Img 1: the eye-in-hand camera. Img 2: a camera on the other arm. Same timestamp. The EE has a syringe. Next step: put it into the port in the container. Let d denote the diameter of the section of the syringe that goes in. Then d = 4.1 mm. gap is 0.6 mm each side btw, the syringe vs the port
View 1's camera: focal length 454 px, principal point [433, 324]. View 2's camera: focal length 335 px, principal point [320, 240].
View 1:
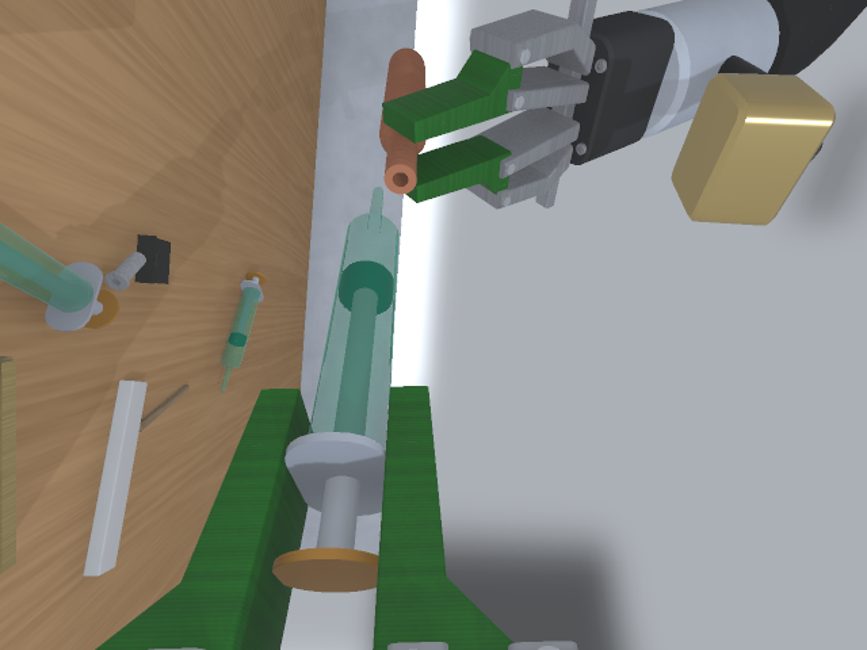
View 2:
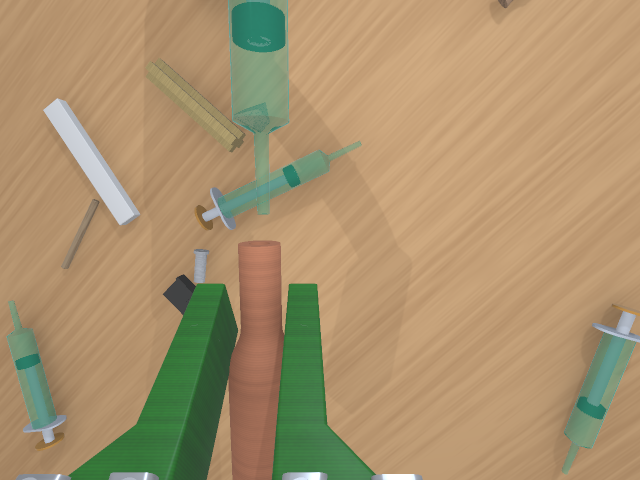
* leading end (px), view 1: [378, 191]
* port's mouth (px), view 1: [400, 179]
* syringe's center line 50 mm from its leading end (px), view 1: [365, 295]
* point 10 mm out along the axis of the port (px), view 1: [399, 195]
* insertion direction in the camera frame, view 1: [-0.02, -0.73, 0.69]
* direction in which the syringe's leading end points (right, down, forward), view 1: [-0.02, -0.73, 0.69]
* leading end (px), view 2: [263, 214]
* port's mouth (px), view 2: [259, 243]
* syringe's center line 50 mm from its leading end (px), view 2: [258, 19]
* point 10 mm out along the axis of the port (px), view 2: [258, 204]
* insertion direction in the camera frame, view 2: [0.00, 0.99, 0.14]
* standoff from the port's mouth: 7 mm
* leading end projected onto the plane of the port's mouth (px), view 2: [264, 239]
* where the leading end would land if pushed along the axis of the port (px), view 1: [379, 180]

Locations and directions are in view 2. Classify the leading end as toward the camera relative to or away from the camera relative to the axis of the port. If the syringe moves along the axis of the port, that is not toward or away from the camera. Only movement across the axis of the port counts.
away

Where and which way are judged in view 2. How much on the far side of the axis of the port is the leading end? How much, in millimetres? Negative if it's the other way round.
+7

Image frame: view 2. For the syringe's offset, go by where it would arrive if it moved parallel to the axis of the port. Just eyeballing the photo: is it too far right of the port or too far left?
It's too far right.

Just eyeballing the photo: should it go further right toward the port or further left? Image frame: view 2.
It should go further left.
